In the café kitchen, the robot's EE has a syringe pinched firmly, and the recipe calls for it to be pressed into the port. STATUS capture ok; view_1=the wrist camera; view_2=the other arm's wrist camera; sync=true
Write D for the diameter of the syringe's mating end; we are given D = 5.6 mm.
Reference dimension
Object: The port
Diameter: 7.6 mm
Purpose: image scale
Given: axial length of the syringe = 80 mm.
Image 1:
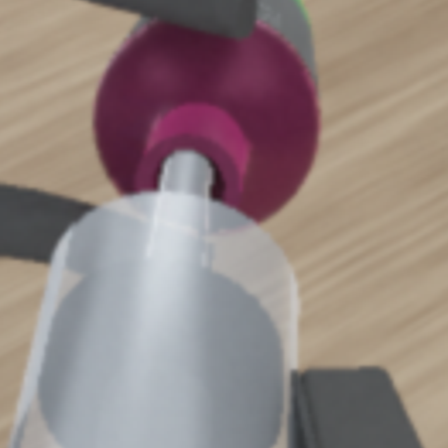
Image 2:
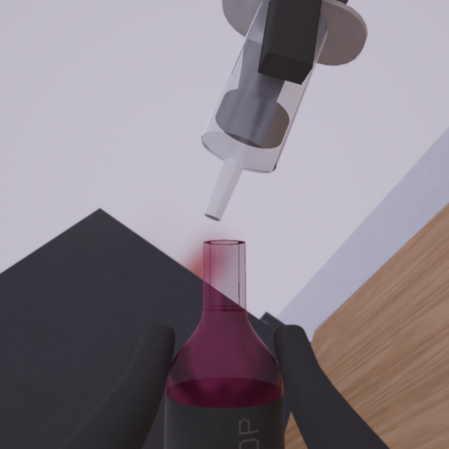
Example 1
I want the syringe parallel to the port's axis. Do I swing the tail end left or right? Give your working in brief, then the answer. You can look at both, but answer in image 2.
Tip at (212, 217)
30 mm back along its center line: (252, 120)
If it were straight, that would be at (212, 111)
The difference has a component of 39.5 px right
At about 3.59 px/mm, that's 39.5 / 3.59 = 11.0 mm
Its tail end leans asin(11.0 / 30) = 22° that way, so its tip points left
So: Left

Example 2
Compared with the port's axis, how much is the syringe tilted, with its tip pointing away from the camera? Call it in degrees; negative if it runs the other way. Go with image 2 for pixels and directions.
-3

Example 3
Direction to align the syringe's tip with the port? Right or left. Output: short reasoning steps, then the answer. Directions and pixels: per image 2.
Tip at (212, 217), port at (224, 242)
Gap along the axis ≈ 6.6 mm
Pushed straight in, it lands at (212, 242)
Its miss has a component of 12.4 px left
Scale that way ≈ 3.82 px/mm
Offset = 12.4 / 3.82 = 3.2 mm
So: Right

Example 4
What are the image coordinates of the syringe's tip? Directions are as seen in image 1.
(187, 170)

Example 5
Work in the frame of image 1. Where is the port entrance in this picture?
(188, 186)

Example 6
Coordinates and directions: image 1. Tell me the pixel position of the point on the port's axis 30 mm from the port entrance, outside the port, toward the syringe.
(165, 269)

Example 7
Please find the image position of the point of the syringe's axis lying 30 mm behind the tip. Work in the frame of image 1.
(161, 378)

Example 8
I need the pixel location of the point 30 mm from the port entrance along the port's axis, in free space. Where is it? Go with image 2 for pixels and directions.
(224, 133)

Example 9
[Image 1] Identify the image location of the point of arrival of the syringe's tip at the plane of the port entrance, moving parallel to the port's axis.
(191, 155)
